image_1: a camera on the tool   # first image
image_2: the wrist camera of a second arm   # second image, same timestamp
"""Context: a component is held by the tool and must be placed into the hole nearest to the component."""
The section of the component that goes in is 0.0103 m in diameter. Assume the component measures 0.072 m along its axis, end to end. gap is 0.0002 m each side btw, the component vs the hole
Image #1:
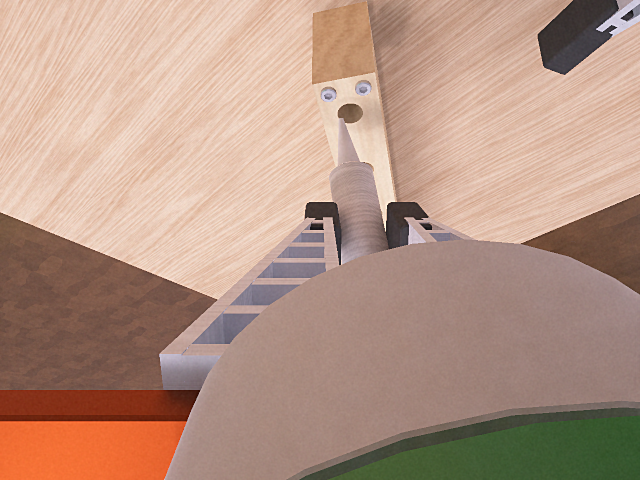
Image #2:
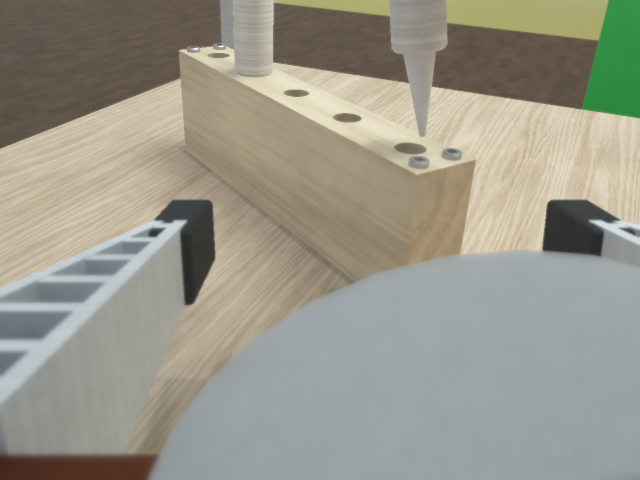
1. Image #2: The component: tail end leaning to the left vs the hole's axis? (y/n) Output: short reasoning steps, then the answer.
Leading end at (422, 136)
30 mm back along its center line: (419, 41)
If it were straight, that would be at (434, 42)
The difference has a component of 14.8 px to the left
At about 3.29 px/mm, that's 14.8 / 3.29 = 4.5 mm
Its tail end leans asin(4.5 / 30) = 9° that way, so its leading end points to the right
Final answer: yes
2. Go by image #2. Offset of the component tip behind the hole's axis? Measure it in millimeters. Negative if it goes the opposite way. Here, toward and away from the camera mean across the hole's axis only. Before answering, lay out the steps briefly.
Image #2: leading end at (422, 136), hole at (410, 148)
Image #1: leading end at (340, 119), hole at (350, 113)
Let g be the gap along the axis, d the offset away from image #2's camera, and s the offset to the right in image #2
s ≈ 3.5 mm
In image #2 it looks 4.3 mm out along the axis: 0.94 g + 0.35 d = 4.3
In image #1 it looks -3.9 mm across the axis (right is positive): -0.6 d - 0.8 s = -3.9
Solving: g = 3.9 mm, d = 1.8 mm
Final answer: 1.8
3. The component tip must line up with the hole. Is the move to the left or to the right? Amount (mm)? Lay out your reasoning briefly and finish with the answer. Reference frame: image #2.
Leading end at (422, 136), hole at (410, 148)
Gap along the axis ≈ 3.9 mm
Pushed straight in, it lands at (421, 147)
Its miss has a component of 10.6 px to the right
Scale that way ≈ 3.06 px/mm
Offset = 10.6 / 3.06 = 3.5 mm
Final answer: 3.5 mm left
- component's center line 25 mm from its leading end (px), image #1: (349, 167)
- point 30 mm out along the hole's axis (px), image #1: (353, 165)
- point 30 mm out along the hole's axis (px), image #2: (420, 56)
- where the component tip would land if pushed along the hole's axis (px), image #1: (340, 113)
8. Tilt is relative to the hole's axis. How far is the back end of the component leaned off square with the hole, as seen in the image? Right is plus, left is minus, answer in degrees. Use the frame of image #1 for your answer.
6°
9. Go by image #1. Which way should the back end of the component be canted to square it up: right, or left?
It should be canted left.
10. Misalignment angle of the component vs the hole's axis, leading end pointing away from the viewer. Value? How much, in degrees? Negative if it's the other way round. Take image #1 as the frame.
-7
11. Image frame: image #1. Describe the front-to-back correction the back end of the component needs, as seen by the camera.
Leaning toward the camera
